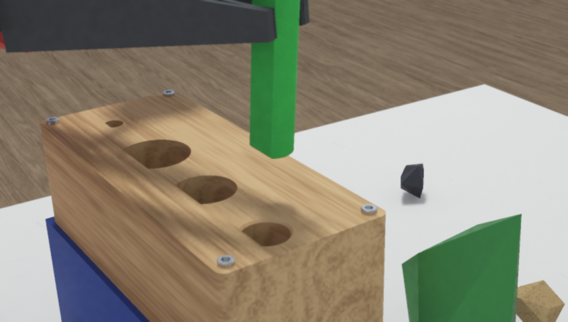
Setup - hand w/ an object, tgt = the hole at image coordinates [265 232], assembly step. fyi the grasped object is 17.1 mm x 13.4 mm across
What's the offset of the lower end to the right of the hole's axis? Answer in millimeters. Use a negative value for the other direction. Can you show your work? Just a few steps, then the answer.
Lower end at x=270, y=150, hole at x=265, y=232
Gap along the axis ≈ 21.3 mm
Pushed straight in, it lands at x=272, y=201
Its miss has a component of 8.6 px to the right
Scale that way ≈ 2.72 px/mm
Offset = 8.6 / 2.72 = 3.2 mm
Final answer: 3.2

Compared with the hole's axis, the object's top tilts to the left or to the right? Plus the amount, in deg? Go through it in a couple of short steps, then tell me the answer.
Lower end at x=270, y=150
50 mm back along its center line: x=274, y=17
If it were straight, that would be at x=266, y=18
The difference has a component of 8.5 px to the right
At about 2.88 px/mm, that's 8.5 / 2.88 = 3.0 mm
Its top leans asin(3.0 / 50) = 3° that way, so its lower end points to the left
Final answer: right, 3°

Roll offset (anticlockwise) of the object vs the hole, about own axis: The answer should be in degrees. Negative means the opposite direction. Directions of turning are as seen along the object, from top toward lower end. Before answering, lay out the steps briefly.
Across its lower end, its midline runs from x=257, y=153 to x=283, y=147
Matched to the hole, that would run from x=257, y=153 to x=284, y=147
So it's rolled about 1° anticlockwise
Final answer: 1

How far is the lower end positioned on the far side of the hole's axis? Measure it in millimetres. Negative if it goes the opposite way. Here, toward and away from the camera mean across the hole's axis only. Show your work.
Lower end at x=270, y=150, hole at x=265, y=232
Gap along the axis ≈ 21.3 mm
Pushed straight in, it lands at x=272, y=201
Its miss has a component of 30.2 px further from the camera
Scale that way ≈ 1.28 px/mm
Offset = 30.2 / 1.28 = 23.6 mm
Final answer: 23.6
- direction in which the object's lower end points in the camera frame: [-0.03, 0.92, 0.40]
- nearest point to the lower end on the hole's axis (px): x=263, y=178
